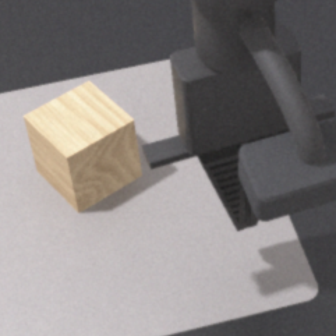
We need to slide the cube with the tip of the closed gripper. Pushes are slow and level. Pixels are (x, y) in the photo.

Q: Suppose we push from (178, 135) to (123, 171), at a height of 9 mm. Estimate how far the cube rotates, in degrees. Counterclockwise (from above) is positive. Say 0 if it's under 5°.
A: -33
